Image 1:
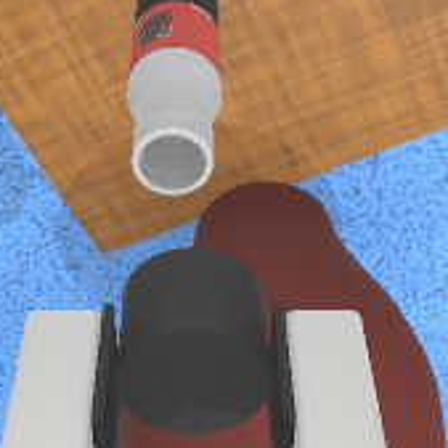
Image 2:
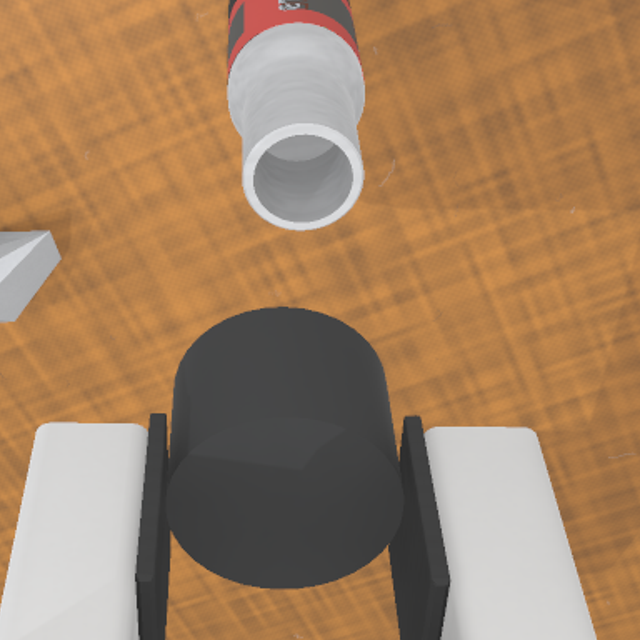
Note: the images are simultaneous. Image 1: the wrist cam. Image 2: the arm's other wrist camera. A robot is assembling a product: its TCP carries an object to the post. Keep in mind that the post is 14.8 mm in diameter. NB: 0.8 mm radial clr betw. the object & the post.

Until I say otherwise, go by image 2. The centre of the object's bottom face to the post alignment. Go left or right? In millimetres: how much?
right, 4 mm

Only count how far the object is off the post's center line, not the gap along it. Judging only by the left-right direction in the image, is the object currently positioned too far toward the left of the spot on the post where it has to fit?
Yes

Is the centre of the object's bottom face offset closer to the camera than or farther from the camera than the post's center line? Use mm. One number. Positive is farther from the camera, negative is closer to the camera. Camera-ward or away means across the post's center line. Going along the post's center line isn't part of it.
2

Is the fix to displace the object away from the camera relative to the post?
No

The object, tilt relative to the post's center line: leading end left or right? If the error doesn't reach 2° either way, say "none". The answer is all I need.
none
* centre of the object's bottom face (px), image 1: (193, 300)
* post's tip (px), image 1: (172, 163)
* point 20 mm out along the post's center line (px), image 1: (170, 233)
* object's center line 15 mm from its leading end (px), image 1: (193, 376)
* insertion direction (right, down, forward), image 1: [0.00, -0.61, 0.79]
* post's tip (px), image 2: (303, 179)
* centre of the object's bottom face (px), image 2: (279, 392)
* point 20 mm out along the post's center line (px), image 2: (310, 269)
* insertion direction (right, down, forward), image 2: [0.03, -0.61, 0.79]
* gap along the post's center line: 38 mm
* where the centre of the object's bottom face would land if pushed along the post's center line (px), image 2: (271, 196)
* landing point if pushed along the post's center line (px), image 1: (193, 152)
